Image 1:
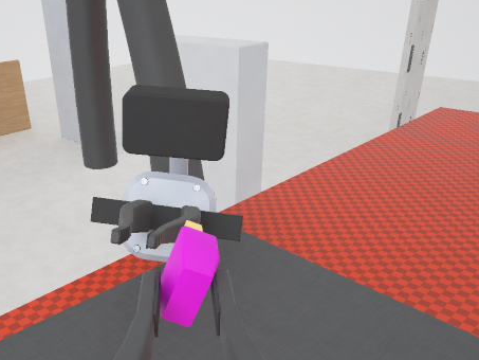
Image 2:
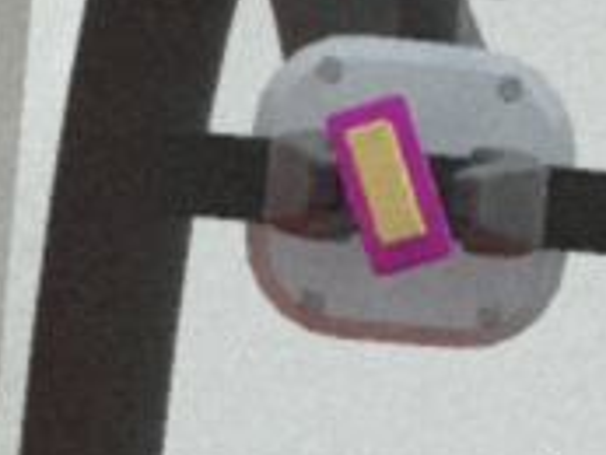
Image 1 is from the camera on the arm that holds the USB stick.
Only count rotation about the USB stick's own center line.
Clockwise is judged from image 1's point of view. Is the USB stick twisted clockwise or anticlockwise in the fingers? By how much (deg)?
clockwise, 23 degrees

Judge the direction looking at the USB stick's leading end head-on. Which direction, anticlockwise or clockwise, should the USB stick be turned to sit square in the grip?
clockwise

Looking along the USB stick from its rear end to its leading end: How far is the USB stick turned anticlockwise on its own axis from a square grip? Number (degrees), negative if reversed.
-23

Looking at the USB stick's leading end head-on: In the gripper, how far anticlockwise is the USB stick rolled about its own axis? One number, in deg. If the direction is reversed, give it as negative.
23
